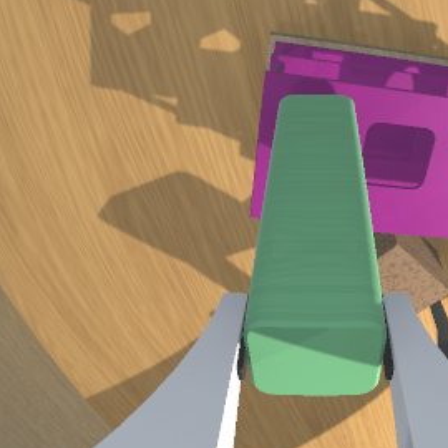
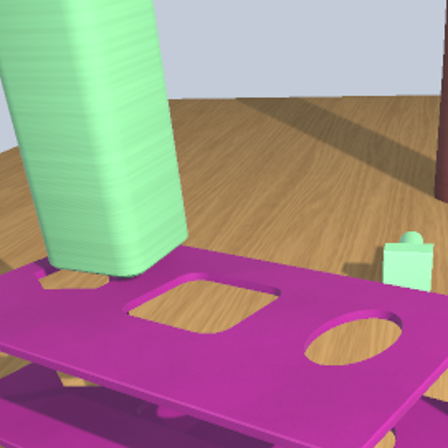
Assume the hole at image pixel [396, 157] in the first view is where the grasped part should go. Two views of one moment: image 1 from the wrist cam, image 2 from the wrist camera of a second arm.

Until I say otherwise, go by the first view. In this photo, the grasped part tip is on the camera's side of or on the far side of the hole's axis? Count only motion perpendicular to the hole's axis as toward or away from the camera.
Camera's side
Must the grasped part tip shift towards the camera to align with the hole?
No
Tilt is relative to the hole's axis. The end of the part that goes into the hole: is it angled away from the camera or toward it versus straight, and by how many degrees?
Toward the camera, 5°
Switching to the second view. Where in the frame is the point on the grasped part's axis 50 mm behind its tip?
(83, 69)
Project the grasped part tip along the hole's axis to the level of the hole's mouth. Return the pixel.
(122, 262)
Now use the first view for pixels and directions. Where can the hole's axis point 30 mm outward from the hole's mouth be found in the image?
(407, 190)
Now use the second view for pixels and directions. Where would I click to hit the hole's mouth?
(202, 300)
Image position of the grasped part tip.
(120, 251)
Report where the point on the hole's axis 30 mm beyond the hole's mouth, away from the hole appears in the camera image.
(192, 183)
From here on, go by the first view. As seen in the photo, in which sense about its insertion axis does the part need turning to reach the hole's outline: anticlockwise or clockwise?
clockwise
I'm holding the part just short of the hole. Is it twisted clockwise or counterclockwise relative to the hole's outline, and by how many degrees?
Counterclockwise, 8 degrees.
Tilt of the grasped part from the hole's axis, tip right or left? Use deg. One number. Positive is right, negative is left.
+1
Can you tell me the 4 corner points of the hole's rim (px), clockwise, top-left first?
(368, 120), (438, 129), (421, 190), (355, 183)
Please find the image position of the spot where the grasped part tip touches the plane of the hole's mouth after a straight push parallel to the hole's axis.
(316, 124)
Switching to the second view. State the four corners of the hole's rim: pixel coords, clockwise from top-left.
(112, 310), (193, 269), (290, 290), (215, 337)
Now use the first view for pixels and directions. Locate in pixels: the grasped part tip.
(316, 127)
